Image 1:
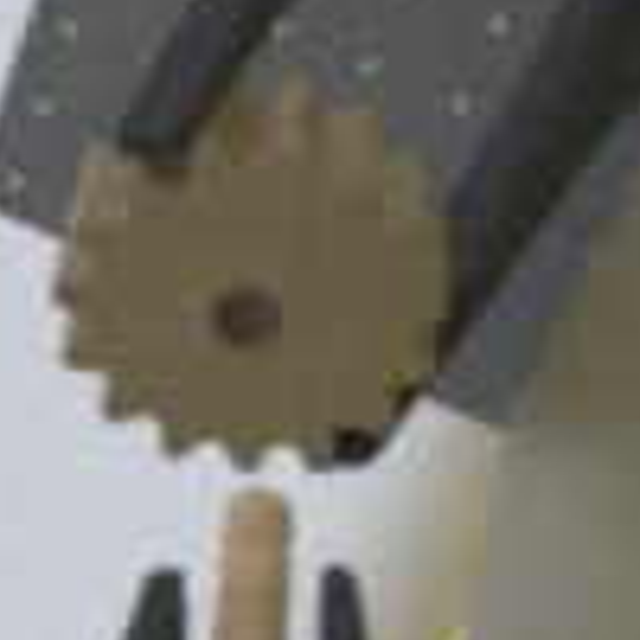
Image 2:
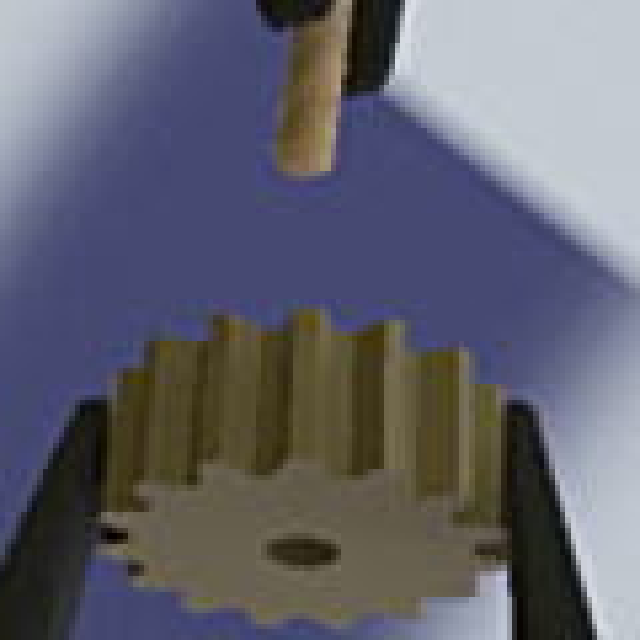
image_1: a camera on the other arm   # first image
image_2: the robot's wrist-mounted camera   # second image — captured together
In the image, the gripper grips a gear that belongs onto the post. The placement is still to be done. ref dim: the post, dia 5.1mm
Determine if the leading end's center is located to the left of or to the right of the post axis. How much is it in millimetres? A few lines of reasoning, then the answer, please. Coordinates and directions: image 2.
Leading end at (308, 412), post at (302, 168)
Gap along the axis ≈ 23.6 mm
Pushed straight on, it lands at (335, 175)
Its miss has a component of 34.2 px right
Scale that way ≈ 11.27 px/mm
Offset = 34.2 / 11.27 = 3.0 mm
Answer: right, 3.0 mm

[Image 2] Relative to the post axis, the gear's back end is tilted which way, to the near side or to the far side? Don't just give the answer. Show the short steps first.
If it were straight, the gear would be seen about 64° from end-on
It's seen about 61° from end-on
Its back end leans 64 - 61 = 3° to the near side, so its leading end points to the far side
Answer: near side
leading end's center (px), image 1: (246, 318)
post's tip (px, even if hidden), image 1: (259, 507)
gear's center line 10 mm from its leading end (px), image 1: (253, 253)
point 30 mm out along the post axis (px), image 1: (274, 304)
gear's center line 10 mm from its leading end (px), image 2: (303, 522)
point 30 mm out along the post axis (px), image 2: (263, 476)
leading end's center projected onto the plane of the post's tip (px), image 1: (231, 480)
